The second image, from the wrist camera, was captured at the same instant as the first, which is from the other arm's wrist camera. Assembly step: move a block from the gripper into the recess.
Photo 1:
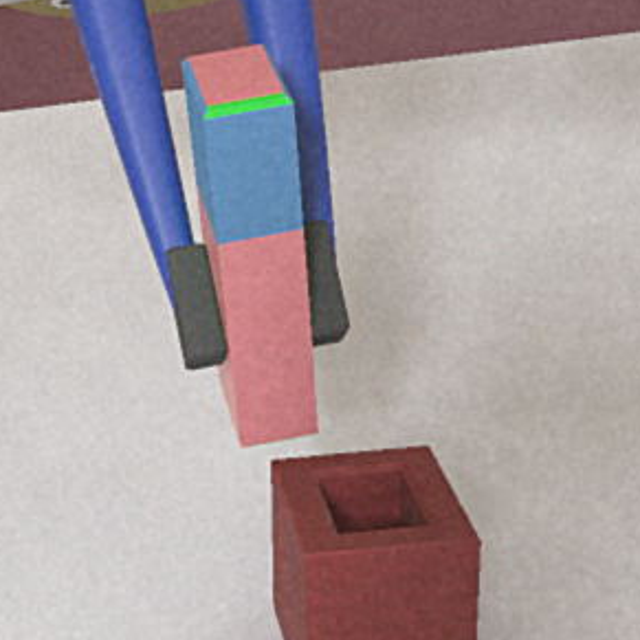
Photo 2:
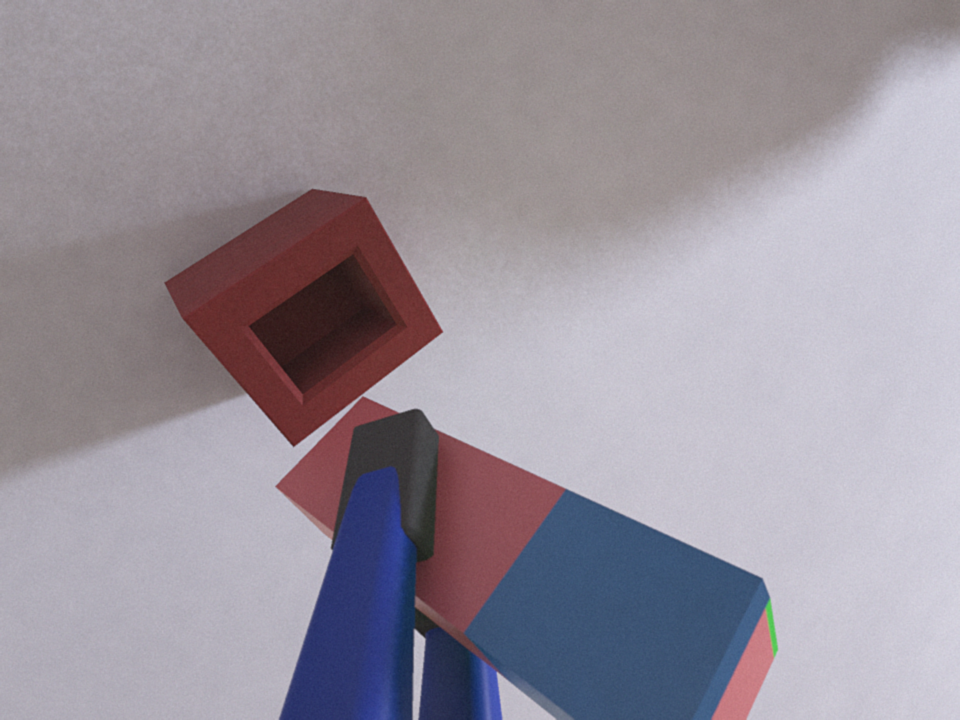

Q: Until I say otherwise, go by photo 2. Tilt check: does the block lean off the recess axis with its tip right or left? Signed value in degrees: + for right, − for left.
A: -13

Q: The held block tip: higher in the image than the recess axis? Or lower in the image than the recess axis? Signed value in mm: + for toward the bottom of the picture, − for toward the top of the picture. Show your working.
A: Tip at (339, 462), recess at (329, 326)
Gap along the axis ≈ 9.9 mm
Pushed straight in, it lands at (318, 435)
Its miss has a component of 105.3 px toward the bottom of the picture
Scale that way ≈ 6.28 px/mm
Offset = 105.3 / 6.28 = 16.8 mm
So: 16.8

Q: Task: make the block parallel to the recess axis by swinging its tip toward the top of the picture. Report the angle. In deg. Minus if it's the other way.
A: 1

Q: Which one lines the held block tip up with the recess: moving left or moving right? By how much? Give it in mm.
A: Right, 3.2 mm

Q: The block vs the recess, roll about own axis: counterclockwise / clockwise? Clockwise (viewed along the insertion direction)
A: Counterclockwise

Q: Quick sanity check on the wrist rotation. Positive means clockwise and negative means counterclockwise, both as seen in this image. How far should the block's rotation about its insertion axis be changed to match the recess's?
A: 2°

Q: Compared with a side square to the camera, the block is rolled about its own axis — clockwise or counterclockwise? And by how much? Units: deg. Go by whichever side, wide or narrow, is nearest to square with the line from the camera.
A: Clockwise, 13°
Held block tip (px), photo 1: (268, 411)
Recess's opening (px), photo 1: (371, 496)
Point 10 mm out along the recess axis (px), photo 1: (371, 435)
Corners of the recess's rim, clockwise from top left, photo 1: (315, 472), (401, 464), (430, 521), (338, 530)
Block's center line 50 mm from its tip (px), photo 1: (239, 112)
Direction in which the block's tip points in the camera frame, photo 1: [0.10, 0.76, 0.64]
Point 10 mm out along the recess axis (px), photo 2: (353, 344)
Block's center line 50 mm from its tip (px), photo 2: (671, 668)
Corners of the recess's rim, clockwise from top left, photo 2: (249, 327), (355, 254), (399, 325), (304, 396)
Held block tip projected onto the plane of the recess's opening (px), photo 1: (269, 470)

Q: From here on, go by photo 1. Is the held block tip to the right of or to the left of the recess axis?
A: Left

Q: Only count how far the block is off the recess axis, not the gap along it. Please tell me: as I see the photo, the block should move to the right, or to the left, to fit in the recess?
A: To the right
